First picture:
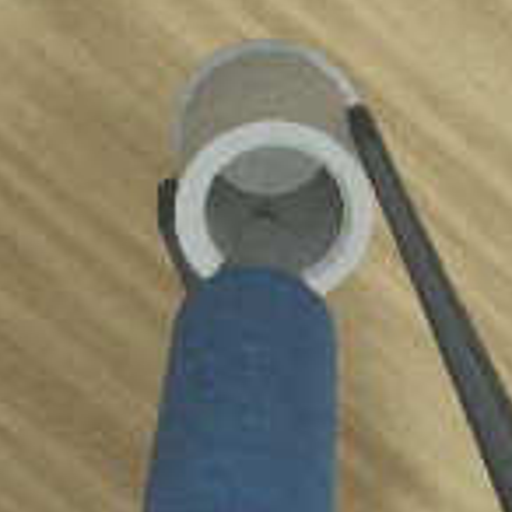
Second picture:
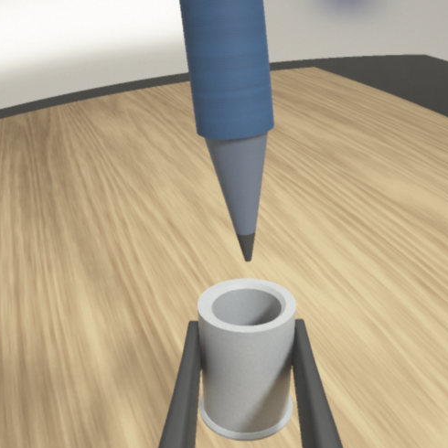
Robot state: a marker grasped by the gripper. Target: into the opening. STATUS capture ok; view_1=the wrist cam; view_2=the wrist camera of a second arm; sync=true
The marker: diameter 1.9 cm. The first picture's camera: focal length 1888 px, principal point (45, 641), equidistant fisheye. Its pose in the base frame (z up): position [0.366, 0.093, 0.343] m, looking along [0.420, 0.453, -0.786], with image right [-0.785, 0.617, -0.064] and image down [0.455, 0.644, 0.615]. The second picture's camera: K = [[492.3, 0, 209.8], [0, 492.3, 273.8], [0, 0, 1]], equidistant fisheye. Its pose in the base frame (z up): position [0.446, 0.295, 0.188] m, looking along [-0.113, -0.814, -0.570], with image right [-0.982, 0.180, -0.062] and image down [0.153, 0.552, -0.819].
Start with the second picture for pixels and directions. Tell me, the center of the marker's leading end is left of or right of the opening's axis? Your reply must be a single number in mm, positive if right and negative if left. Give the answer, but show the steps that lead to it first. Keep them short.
Leading end at (248, 260), opening at (246, 303)
Gap along the axis ≈ 10.9 mm
Pushed straight in, it lands at (248, 293)
Its miss has a component of 1.4 px right
Scale that way ≈ 3.54 px/mm
Offset = 1.4 / 3.54 = 0.4 mm
Final answer: 0.4
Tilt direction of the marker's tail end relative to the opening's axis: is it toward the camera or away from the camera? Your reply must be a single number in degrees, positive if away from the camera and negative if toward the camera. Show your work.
If it were straight, the marker would be seen about 62° from end-on
It's seen about 59° from end-on
Its tail end leans 62 - 59 = 3° toward the camera, so its leading end points away from the camera
Final answer: -3
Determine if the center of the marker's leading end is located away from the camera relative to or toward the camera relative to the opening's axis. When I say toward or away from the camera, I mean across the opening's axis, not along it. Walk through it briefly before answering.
The second picture: leading end at (248, 260), opening at (246, 303)
The first picture: leading end at (265, 209), opening at (274, 215)
Let g be the gap along the axis, d the offset away from the second picture's camera, and s the offset to the right in the second picture
s ≈ 0.4 mm
In the second picture it looks 11.8 mm out along the axis: 0.84 g + 0.54 d = 11.8
In the first picture it looks -0.9 mm out along the axis: 0.34 g - 0.9 d - 0.28 s = -0.9
Solving: g = 10.8 mm, d = 5.0 mm
Final answer: Away
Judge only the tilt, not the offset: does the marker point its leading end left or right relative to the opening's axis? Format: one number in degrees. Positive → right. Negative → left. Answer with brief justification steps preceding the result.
Leading end at (248, 260)
50 mm back along its center line: (230, 78)
If it were straight, that would be at (246, 75)
The difference has a component of 15.9 px left
At about 4.22 px/mm, that's 15.9 / 4.22 = 3.8 mm
Its tail end leans asin(3.8 / 50) = 4° that way, so its leading end points right
Final answer: 4
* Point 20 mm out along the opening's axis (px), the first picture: (277, 267)
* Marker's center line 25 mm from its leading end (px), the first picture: (258, 291)
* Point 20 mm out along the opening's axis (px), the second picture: (246, 238)
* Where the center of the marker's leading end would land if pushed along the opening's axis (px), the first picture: (263, 182)
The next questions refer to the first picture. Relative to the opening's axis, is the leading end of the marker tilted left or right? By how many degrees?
Right, 3°
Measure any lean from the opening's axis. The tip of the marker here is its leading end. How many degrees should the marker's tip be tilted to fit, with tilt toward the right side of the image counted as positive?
-3°
